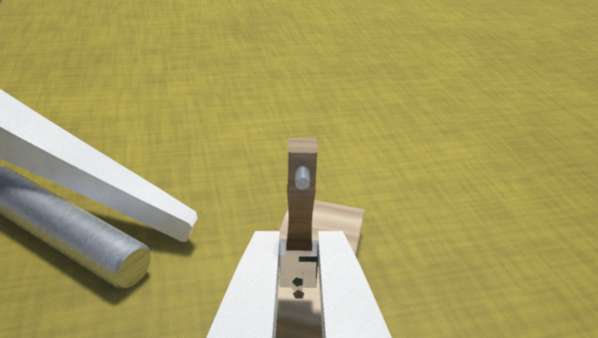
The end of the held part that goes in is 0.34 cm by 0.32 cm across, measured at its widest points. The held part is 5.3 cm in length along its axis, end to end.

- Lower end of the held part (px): [297, 289]
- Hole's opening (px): [298, 294]
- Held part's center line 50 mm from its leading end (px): [302, 155]
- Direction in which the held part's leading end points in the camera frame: [-0.03, 0.82, 0.57]
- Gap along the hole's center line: 5.3 mm
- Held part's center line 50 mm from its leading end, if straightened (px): [308, 156]
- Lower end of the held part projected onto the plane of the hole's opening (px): [296, 300]
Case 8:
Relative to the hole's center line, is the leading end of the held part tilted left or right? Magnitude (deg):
Right, 2 degrees
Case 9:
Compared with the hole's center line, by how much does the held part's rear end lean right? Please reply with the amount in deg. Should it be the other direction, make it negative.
-2
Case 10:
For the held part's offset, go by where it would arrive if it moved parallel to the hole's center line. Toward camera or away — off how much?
2.6 mm toward the camera.
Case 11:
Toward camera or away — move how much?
2.6 mm away from the camera.
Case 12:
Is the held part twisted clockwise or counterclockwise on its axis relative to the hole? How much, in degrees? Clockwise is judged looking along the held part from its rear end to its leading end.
Can't tell exactly from this view: somewhere between 3 degrees clockwise and 26 degrees counterclockwise. I'd look again from closer, or from another side.
